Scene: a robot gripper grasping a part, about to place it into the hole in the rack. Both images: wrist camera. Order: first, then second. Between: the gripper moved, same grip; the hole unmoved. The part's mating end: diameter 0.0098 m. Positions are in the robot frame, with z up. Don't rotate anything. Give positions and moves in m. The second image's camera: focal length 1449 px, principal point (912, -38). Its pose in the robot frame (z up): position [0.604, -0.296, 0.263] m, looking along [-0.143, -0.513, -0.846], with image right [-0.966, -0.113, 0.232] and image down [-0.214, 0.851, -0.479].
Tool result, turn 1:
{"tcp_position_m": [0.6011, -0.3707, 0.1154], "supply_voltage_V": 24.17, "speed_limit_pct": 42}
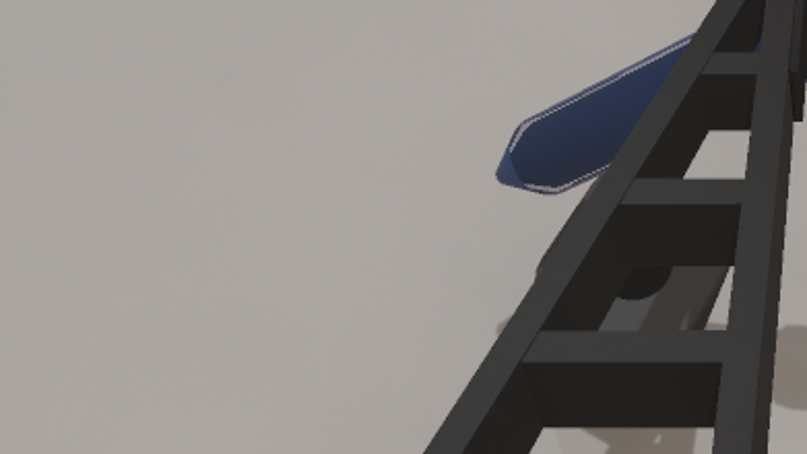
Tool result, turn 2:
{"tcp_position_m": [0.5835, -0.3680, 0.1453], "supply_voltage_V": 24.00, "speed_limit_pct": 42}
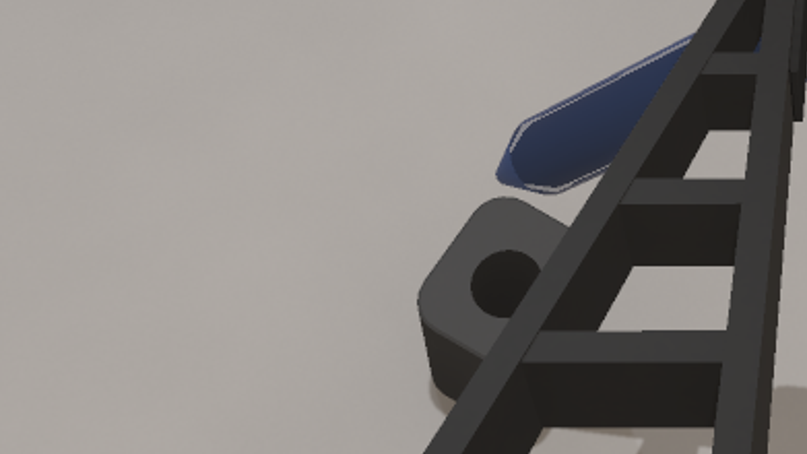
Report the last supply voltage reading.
24.00 V

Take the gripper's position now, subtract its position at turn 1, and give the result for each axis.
[-0.0176, 0.0027, 0.0299]

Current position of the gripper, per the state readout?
[0.5835, -0.3680, 0.1453]

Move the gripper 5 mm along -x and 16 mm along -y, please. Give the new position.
[0.5785, -0.3840, 0.1453]
